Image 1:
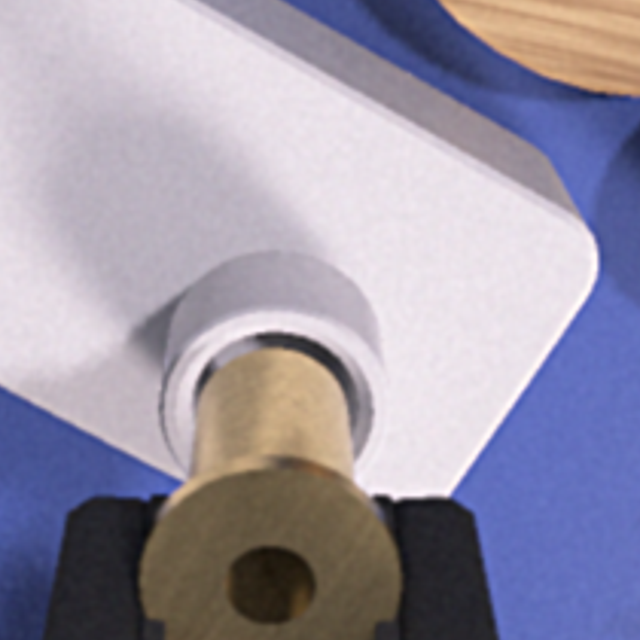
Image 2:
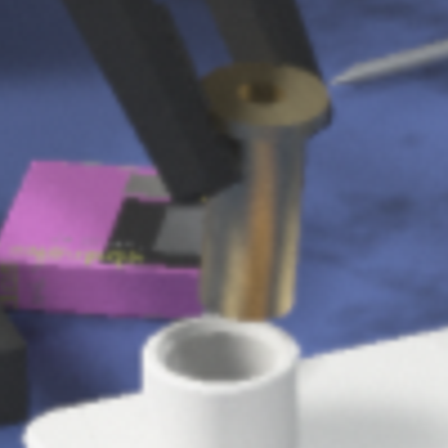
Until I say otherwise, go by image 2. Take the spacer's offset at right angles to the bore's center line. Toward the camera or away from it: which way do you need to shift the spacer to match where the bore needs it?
Away
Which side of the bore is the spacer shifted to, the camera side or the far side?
The camera side, 2 mm.
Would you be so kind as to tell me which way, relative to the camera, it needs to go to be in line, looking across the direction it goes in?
Away from the camera
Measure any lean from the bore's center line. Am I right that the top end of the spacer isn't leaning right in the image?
No
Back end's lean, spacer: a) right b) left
a
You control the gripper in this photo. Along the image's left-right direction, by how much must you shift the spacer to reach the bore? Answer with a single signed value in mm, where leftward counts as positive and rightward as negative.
+3 mm
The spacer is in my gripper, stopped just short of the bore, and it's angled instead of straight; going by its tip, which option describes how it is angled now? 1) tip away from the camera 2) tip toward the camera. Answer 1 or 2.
1
